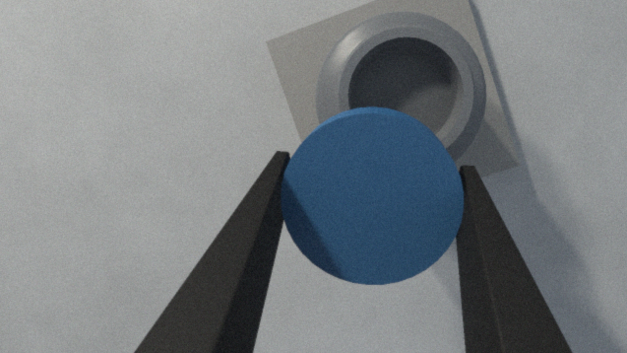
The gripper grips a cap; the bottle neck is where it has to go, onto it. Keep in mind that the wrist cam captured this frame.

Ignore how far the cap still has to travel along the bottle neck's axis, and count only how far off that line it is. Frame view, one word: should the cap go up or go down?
up
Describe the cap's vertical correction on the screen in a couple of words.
Move it up
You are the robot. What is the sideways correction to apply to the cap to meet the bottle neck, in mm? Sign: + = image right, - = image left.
+9.8 mm
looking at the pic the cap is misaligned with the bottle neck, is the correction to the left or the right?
to the right
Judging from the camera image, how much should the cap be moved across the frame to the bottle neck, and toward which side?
9.8 mm toward the right
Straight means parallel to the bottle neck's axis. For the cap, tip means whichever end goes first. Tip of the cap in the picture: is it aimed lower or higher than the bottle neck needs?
higher
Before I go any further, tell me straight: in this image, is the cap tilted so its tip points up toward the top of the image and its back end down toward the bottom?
Yes
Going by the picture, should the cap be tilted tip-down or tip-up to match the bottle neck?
tip-down
